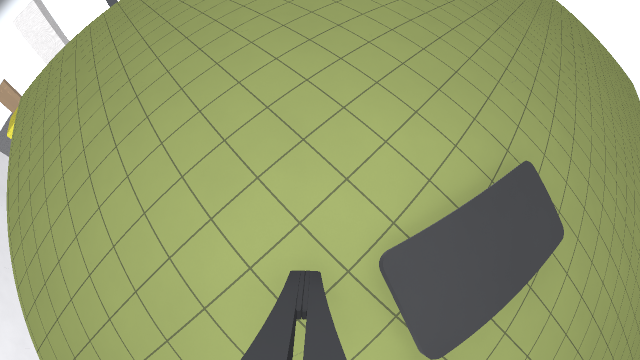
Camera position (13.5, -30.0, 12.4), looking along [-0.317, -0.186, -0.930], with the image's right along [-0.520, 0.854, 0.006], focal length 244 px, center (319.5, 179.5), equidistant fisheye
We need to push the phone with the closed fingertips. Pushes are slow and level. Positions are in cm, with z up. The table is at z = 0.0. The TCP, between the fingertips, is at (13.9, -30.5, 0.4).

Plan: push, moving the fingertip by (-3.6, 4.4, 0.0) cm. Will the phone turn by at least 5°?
No.
